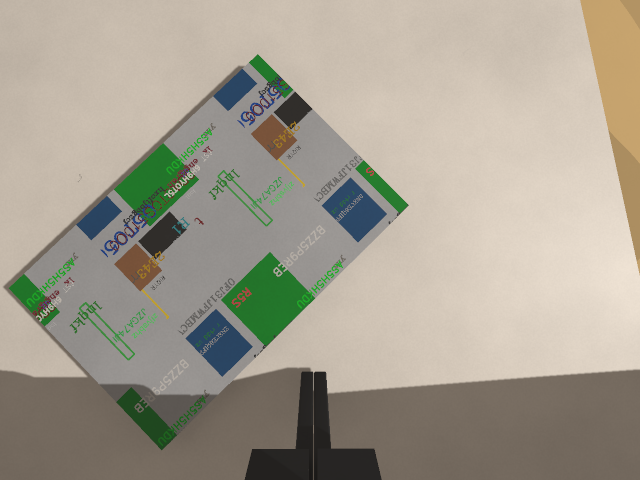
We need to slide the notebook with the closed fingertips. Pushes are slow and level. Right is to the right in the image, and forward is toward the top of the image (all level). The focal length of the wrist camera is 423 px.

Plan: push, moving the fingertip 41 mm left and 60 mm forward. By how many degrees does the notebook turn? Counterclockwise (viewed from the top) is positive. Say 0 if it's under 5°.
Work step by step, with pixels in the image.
The push goes from (313, 392) to (212, 242).
In the image, it goes mostly up.
The center of mass is at (214, 246).
The push's line passes through the center of mass.
Pushing up, through the center of mass, slides it with almost no turn.
Answer: 0
